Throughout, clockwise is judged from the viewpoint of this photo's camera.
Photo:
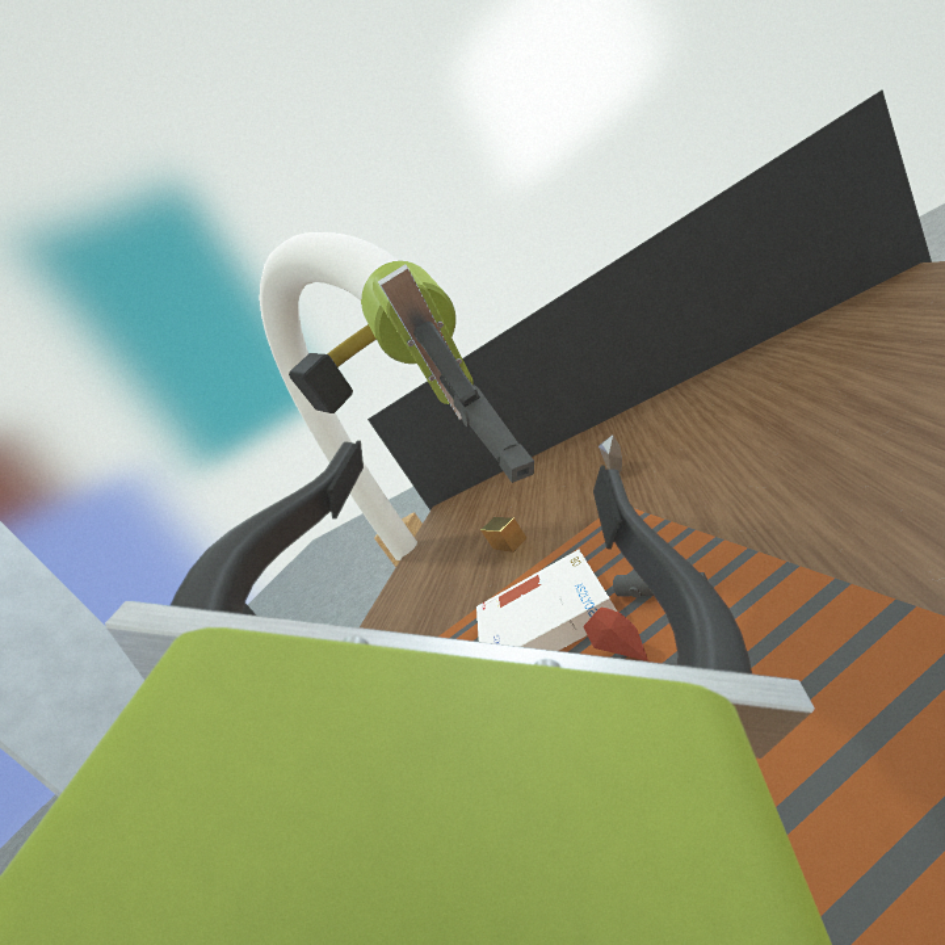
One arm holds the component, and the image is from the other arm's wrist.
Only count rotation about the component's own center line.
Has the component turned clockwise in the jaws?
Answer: Yes
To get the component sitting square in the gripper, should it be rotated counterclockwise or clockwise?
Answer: Counterclockwise
